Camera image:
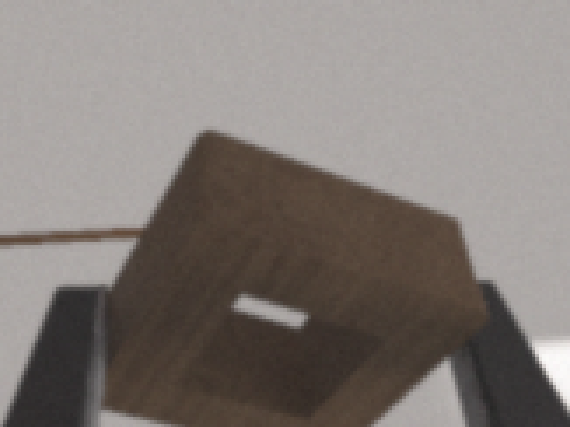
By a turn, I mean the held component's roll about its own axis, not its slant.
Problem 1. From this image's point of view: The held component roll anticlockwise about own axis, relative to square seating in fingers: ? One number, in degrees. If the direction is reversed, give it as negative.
-25.5
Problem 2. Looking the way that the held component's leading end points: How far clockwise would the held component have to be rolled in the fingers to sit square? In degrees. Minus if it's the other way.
-25.5
